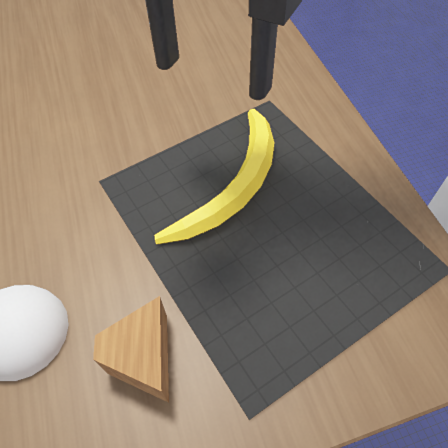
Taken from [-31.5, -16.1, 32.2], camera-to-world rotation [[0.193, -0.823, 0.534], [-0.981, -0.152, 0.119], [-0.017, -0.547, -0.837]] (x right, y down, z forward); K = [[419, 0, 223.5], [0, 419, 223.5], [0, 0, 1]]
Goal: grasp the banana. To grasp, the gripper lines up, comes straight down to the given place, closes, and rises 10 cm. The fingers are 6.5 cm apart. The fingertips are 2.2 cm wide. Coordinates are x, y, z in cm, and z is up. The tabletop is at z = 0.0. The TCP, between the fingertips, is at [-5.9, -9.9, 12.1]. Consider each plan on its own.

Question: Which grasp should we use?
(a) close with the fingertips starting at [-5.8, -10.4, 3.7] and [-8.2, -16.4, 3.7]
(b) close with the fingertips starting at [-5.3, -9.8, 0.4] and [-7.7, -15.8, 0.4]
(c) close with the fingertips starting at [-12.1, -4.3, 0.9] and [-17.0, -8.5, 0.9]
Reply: (b)
